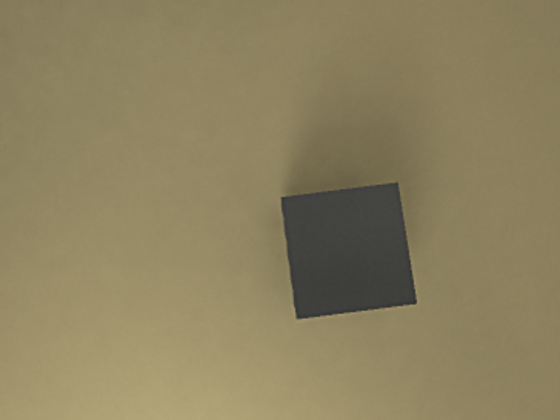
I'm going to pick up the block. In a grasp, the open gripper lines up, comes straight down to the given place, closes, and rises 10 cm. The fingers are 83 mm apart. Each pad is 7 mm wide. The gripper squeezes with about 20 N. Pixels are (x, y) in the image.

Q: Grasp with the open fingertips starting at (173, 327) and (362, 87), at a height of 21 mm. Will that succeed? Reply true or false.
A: false
